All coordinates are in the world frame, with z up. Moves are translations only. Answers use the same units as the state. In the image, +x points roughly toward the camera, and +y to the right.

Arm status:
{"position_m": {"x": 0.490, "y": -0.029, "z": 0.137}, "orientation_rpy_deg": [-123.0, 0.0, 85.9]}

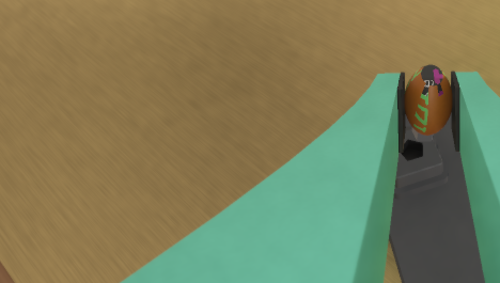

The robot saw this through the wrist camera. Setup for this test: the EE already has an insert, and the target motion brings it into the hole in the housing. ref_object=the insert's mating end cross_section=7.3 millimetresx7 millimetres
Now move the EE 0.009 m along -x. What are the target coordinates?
{"x": 0.481, "y": -0.029, "z": 0.137}
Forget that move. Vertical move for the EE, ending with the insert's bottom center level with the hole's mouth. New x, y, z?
{"x": 0.490, "y": -0.029, "z": 0.126}
